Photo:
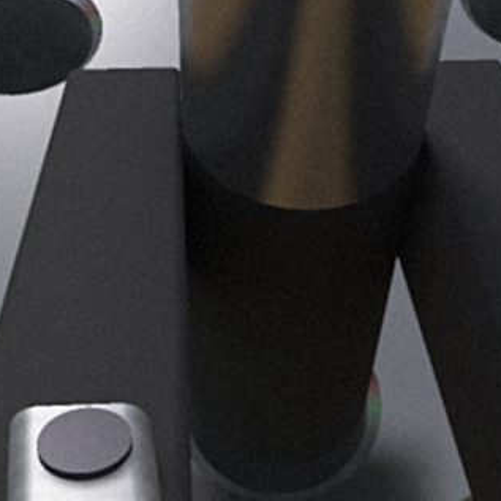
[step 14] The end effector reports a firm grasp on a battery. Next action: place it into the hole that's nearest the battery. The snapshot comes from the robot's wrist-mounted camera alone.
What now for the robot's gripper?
It's lined up and straight, so guide it straight in.
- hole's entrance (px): [277, 400]
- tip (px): [277, 382]
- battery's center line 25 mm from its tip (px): [290, 244]
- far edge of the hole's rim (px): [279, 321]
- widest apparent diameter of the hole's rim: 181 px
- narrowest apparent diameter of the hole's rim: 166 px
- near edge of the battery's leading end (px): [275, 467]
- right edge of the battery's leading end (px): [367, 386]
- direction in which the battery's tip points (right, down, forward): [-0.03, 0.64, 0.77]
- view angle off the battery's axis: 28 deg
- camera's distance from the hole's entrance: 13.0 cm
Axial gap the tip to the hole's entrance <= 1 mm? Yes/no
no
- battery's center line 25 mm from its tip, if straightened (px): [281, 245]
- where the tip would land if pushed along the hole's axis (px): [277, 398]
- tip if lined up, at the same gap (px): [278, 384]
